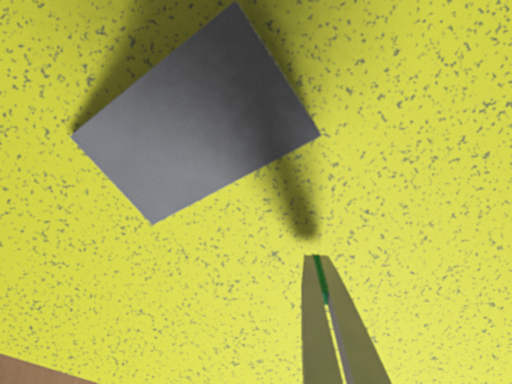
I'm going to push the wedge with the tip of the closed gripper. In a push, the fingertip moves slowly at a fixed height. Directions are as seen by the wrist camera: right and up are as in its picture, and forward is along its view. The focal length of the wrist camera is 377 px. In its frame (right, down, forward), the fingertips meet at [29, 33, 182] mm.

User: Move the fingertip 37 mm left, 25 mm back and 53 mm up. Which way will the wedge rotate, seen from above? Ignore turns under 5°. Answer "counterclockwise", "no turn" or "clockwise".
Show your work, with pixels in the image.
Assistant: The push goes from [315, 259] to [235, 144].
In the image, it goes mostly up.
The center of mass is at [210, 115].
The push's line passes through the center of mass.
Pushing up, through the center of mass, slides it with almost no turn.
Answer: no turn

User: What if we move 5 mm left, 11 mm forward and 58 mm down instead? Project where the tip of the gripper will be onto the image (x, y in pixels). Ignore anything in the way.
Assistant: [302, 369]
